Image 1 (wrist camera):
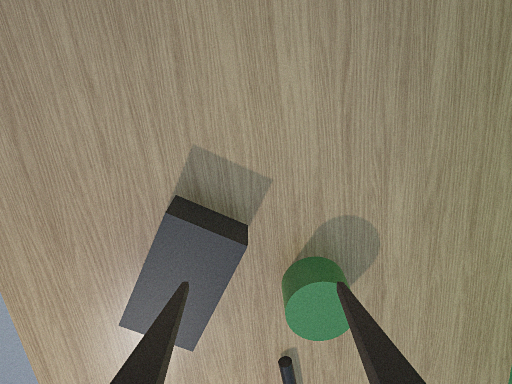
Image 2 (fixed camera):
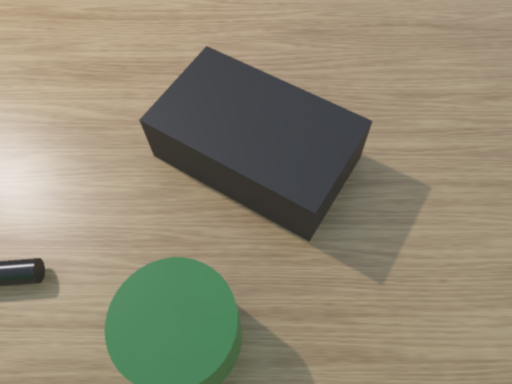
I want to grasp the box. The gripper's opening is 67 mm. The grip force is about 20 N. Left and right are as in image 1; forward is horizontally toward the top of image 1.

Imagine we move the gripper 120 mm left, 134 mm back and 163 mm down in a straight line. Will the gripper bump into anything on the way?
Yes
